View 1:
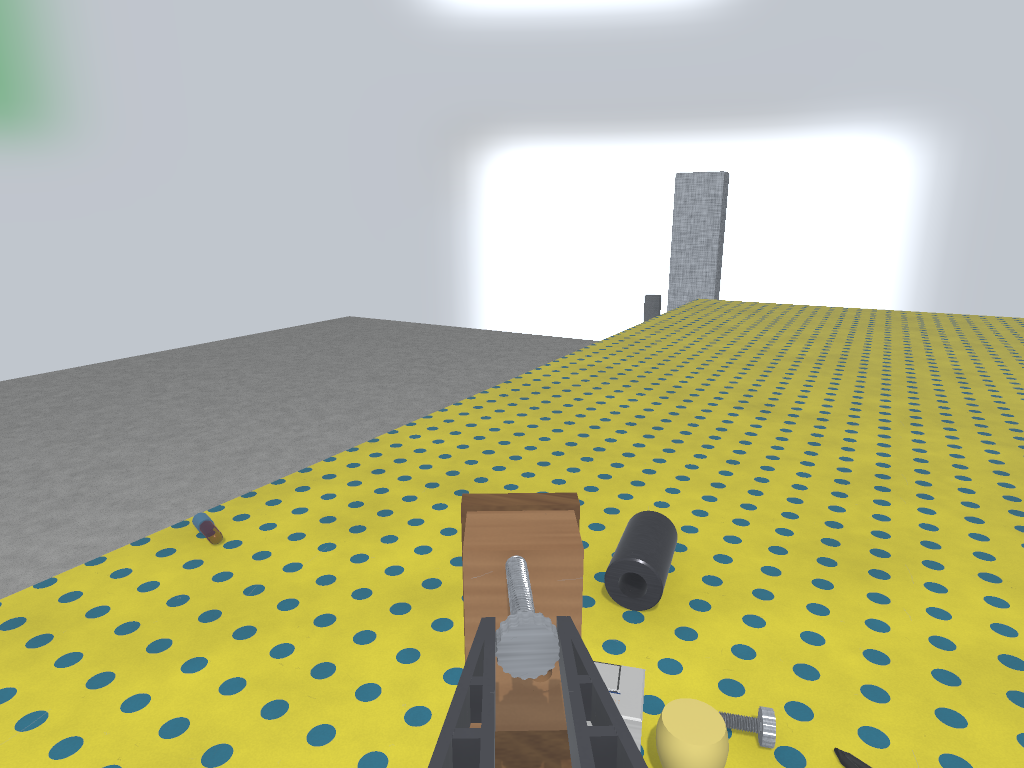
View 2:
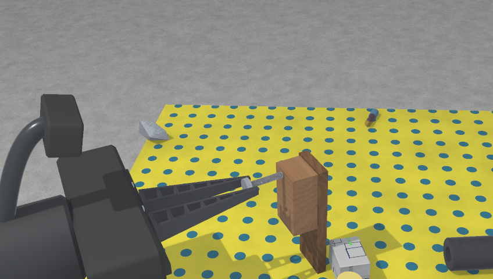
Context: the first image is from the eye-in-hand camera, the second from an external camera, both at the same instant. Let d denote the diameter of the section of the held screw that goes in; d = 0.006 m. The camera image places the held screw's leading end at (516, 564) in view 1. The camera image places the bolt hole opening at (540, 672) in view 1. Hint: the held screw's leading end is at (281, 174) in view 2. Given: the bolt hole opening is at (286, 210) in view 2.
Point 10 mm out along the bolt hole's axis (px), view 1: (542, 697)
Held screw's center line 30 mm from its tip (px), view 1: (525, 634)
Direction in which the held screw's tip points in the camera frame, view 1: [-0.06, -0.27, 0.96]
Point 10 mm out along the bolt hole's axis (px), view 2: (276, 214)
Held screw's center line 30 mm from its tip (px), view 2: (250, 185)
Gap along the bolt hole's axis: 0.3 mm
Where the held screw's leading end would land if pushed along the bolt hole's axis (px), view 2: (282, 174)
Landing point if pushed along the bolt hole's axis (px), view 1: (516, 564)
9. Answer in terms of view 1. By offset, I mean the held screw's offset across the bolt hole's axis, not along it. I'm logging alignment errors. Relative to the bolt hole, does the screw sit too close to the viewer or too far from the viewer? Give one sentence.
It sits too close to the viewer.
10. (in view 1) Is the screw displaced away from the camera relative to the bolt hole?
No
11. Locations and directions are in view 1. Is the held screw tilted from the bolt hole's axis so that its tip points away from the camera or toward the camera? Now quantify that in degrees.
Toward, 0.2°
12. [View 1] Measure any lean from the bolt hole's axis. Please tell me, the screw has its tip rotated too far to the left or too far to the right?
Too far to the left.
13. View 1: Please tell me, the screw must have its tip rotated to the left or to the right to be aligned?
To the right.
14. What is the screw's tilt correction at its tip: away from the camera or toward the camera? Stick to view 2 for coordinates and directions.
The tip needs 2.1° toward the camera.
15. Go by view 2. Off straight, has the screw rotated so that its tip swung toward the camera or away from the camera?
Away from the camera
